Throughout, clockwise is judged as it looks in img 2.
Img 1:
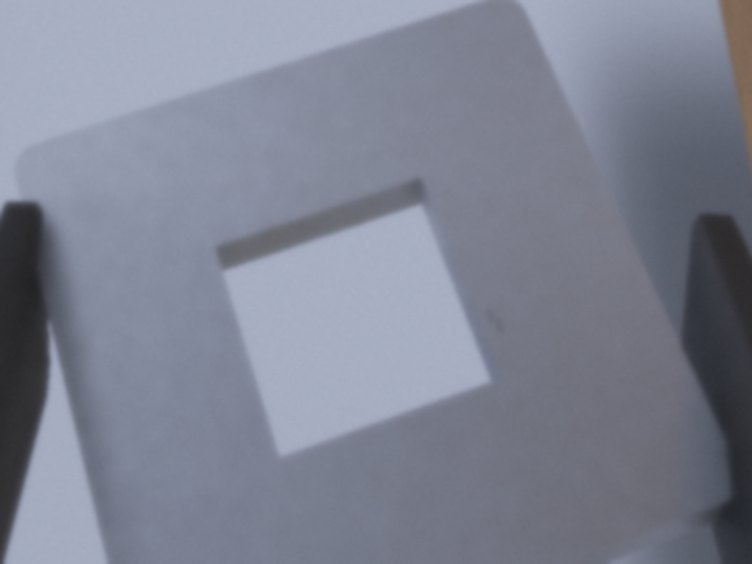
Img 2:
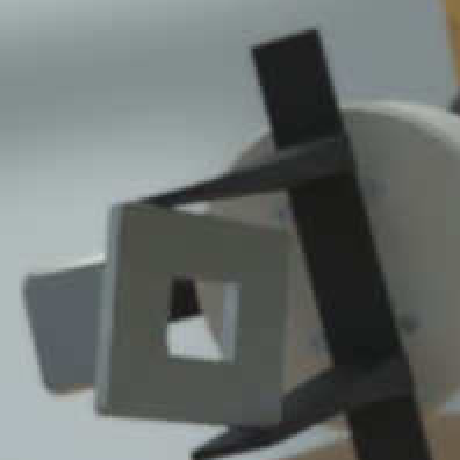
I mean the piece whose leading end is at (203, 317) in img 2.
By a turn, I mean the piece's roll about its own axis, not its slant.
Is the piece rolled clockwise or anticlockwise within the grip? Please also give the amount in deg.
Clockwise, 19°

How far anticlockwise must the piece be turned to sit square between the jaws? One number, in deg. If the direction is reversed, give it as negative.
19

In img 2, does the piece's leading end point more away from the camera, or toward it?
Toward
